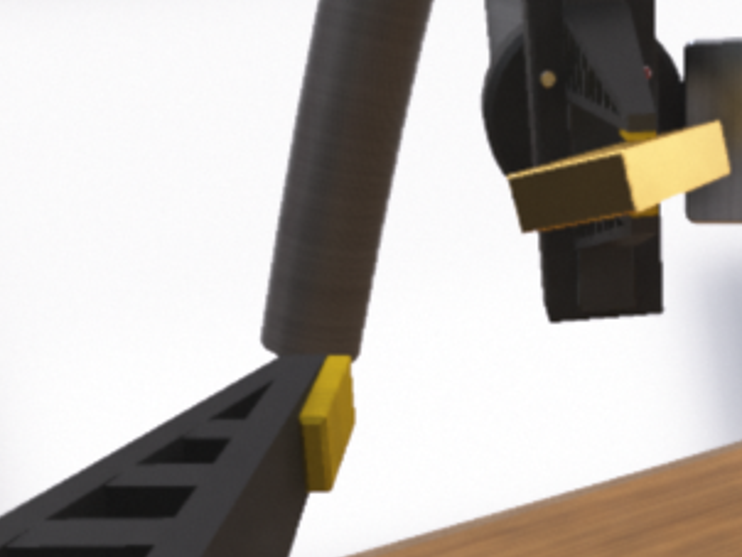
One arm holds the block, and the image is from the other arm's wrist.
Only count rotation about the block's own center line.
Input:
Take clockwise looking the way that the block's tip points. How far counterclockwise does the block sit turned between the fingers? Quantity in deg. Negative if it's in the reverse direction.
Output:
-13
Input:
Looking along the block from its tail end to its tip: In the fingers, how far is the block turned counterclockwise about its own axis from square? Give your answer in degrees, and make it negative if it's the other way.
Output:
-13
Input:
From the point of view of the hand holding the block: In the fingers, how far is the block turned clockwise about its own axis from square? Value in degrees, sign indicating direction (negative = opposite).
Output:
+13
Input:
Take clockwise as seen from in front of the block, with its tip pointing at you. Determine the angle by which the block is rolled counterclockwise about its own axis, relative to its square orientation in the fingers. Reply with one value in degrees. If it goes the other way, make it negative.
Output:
+13
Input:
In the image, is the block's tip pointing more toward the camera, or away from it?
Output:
Toward
